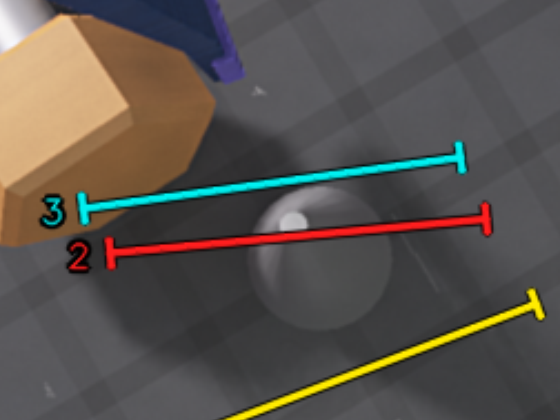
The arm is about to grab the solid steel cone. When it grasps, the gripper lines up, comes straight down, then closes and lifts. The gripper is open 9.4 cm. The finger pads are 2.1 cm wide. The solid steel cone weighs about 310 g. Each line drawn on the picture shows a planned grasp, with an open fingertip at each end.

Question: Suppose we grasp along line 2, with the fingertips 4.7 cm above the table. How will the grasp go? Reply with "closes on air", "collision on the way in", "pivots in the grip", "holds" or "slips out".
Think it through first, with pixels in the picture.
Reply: Open fingertips: (110, 253) and (486, 219)
Way in: clear.
The fingers overlap it by 2.3 cm from their tips.
Width at the pads: 1.7 cm
Once gripped, the pads press on it about 15° from head-on.
Weight: about 310 g
Center of mass: (313, 250), 0.0 cm horizontally from the middle of where it's gripped
The pads can hold that.
Answer: holds
